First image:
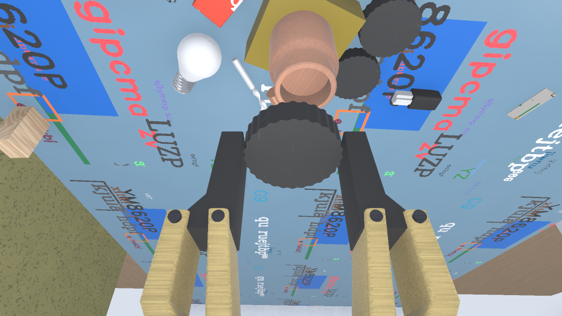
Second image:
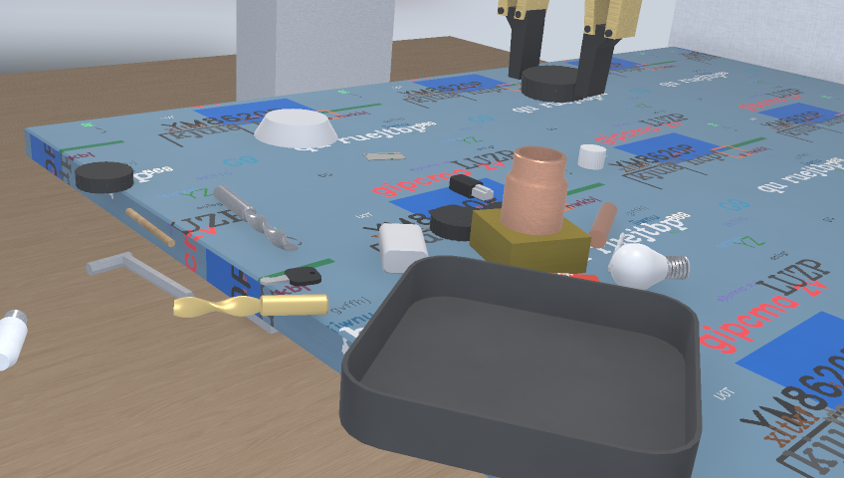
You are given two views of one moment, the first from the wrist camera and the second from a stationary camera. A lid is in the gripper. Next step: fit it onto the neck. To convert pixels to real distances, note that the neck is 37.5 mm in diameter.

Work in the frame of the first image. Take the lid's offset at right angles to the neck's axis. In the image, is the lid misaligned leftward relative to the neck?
Yes
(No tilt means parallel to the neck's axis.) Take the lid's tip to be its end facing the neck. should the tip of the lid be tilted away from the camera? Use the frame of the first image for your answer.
no
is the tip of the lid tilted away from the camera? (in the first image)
yes
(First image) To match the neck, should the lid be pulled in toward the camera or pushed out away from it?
Pushed out
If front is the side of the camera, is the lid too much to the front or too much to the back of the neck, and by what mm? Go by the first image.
Too much to the front, 8 mm.
